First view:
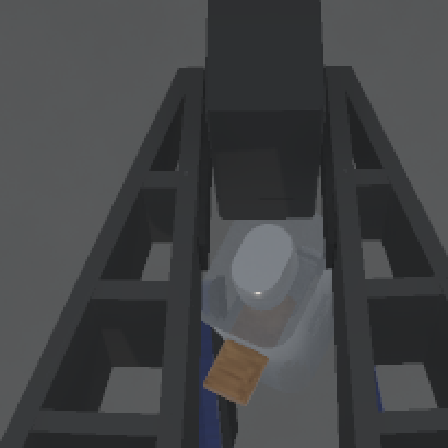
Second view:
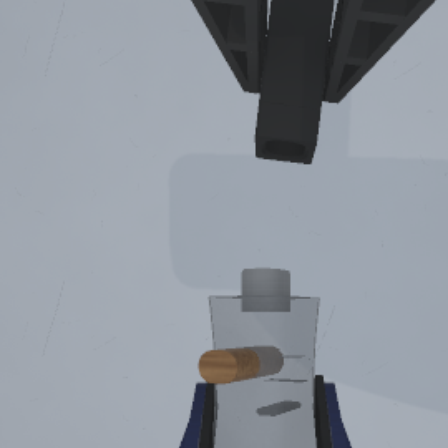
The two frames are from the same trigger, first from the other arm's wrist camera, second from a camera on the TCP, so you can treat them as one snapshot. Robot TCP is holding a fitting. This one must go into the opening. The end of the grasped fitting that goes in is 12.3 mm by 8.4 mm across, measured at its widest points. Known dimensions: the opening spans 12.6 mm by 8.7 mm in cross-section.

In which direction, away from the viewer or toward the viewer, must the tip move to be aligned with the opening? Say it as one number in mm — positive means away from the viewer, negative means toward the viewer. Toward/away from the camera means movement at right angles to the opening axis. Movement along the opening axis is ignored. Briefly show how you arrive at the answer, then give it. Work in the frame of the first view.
The first view: tip at (261, 258), opening at (266, 162)
The second view: tip at (266, 270), opening at (284, 150)
Let g be the gap along the axis, d the offset away from the first view's camera, and s the offset to the right in the first view
s ≈ -0.8 mm
In the first view it looks 15.0 mm out along the axis: 0.44 g - 0.9 d - 0.01 s = 15.0
In the second view it looks 24.0 mm out along the axis: 0.96 g + 0.28 d = 24.0
Solving: g = 26.1 mm, d = -3.9 mm
=> 3.9
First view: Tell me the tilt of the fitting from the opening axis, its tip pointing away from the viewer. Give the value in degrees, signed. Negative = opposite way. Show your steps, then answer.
Tip at (261, 258)
30 mm back along its center line: (282, 311)
If it were straight, that would be at (263, 314)
The difference has a component of 1.7 px away from the viewer
At about 5.13 px/mm, that's 1.7 / 5.13 = 0.3 mm
Its tail end leans asin(0.3 / 30) = 1° that way, so its tip points toward the viewer
=> -1
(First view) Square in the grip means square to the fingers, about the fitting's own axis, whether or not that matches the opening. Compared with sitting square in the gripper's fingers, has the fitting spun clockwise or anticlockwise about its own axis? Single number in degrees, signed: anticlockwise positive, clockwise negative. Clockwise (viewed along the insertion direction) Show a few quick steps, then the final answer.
Across its tip, its midline runs from (245, 290) to (277, 226)
Square in the fingers, that would run from (262, 292) to (261, 223)
So it's rolled about 27° anticlockwise
=> 27
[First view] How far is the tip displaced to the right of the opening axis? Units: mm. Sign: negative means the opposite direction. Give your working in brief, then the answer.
Tip at (261, 258), opening at (266, 162)
Gap along the axis ≈ 26.1 mm
Pushed straight in, it lands at (260, 188)
Its miss has a component of 6.4 px to the left
Scale that way ≈ 7.52 px/mm
Offset = 6.4 / 7.52 = 0.9 mm
=> -0.9
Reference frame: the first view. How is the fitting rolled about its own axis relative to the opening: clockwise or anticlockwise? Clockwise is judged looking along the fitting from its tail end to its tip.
anticlockwise
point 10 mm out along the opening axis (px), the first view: (266, 193)
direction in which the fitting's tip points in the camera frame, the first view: [-0.14, -0.56, -0.82]
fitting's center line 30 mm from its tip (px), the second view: (266, 412)
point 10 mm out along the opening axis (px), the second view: (279, 197)
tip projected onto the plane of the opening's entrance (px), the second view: (281, 145)
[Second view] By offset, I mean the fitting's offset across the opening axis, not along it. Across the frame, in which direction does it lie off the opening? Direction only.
left
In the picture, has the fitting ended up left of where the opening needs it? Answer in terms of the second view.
Yes
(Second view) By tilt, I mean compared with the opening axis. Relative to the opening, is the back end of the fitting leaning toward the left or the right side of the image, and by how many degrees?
Toward the right side, 7 degrees
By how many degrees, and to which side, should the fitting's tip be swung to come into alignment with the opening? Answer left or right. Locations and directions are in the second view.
7 degrees, right
